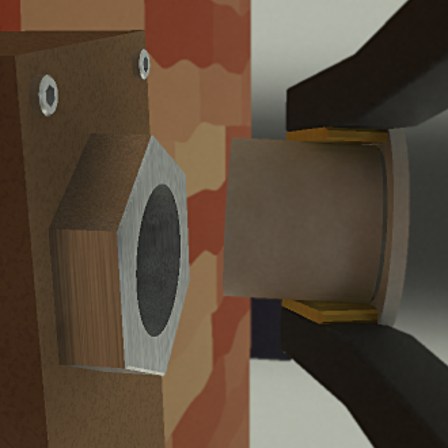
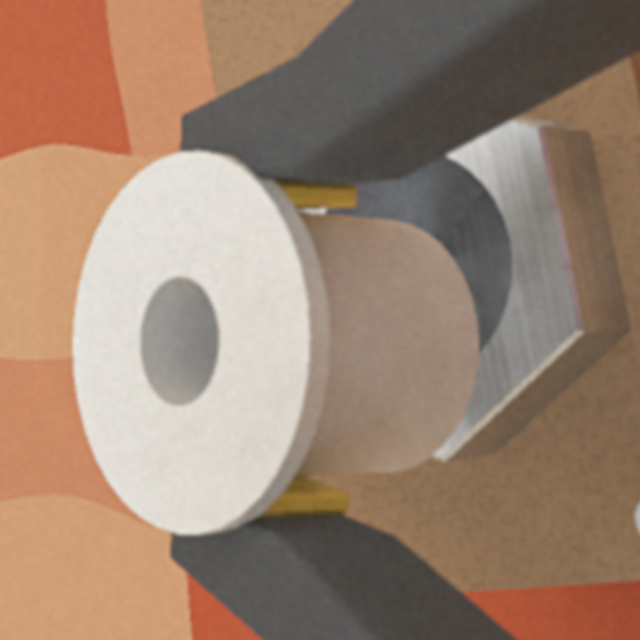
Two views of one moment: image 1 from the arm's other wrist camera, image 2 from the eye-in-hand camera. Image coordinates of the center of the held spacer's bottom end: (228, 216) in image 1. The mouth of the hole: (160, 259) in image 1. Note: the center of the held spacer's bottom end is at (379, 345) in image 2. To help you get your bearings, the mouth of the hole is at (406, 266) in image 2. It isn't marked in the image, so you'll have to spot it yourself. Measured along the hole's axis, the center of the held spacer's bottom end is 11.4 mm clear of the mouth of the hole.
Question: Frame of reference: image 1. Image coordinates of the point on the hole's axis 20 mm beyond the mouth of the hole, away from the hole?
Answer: (291, 265)
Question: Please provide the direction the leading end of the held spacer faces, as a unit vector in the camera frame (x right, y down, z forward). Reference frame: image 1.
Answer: [-1.00, -0.05, 0.00]
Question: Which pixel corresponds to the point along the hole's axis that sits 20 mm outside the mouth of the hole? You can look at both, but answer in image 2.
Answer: (279, 263)
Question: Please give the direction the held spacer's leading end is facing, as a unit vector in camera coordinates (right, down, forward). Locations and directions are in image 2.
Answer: [0.81, 0.05, 0.59]
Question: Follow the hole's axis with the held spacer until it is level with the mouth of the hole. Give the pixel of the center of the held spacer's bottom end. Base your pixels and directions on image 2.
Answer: (448, 342)
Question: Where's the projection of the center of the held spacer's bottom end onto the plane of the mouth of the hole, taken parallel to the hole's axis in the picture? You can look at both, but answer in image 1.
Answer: (151, 213)
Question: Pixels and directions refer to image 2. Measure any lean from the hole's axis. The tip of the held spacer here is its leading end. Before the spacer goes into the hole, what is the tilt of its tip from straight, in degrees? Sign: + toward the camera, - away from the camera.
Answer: +9.5°
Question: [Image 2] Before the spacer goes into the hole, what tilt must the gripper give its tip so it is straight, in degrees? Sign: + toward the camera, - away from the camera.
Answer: -9.5°
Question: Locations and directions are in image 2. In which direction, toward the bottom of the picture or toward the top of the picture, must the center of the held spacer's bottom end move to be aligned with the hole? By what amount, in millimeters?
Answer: 7.4 mm up
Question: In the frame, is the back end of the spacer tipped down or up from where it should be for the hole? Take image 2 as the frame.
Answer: up
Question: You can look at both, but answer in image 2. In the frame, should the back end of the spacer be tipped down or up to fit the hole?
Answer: down
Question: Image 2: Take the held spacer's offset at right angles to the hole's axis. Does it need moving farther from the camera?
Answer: Yes.
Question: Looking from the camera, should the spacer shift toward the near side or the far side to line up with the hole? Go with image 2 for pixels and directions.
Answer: Far side
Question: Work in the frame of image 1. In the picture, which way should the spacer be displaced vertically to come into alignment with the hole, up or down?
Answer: Down
